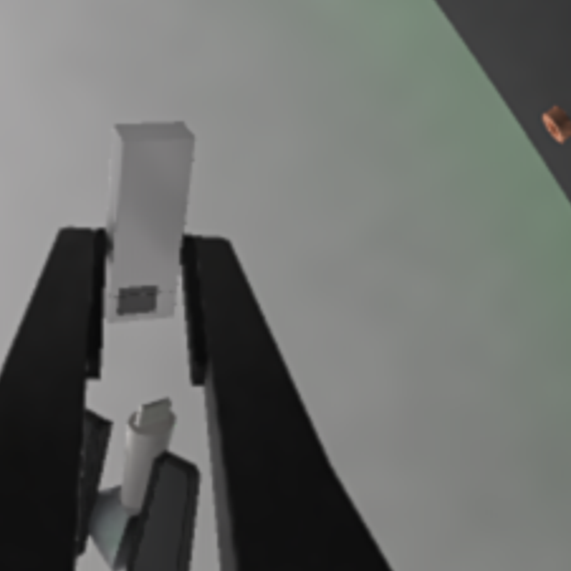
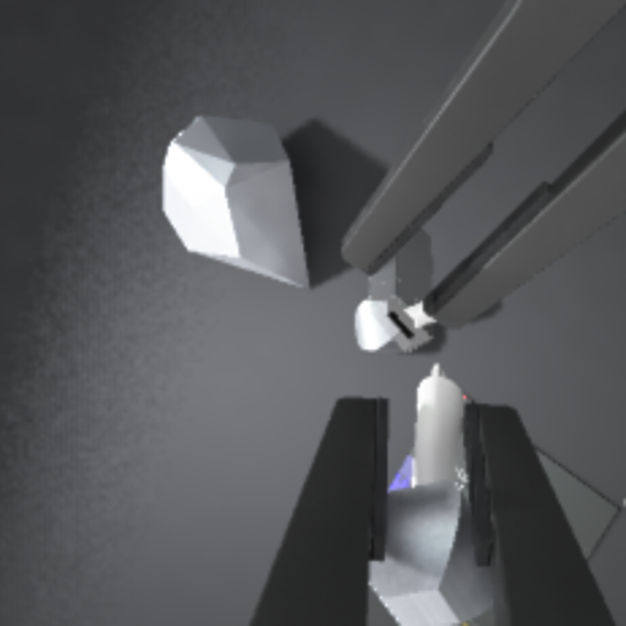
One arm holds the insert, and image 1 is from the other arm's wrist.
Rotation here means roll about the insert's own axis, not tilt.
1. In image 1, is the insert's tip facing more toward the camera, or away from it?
Toward
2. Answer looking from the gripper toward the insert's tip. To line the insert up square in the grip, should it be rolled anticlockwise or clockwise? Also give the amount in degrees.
Clockwise, 26°
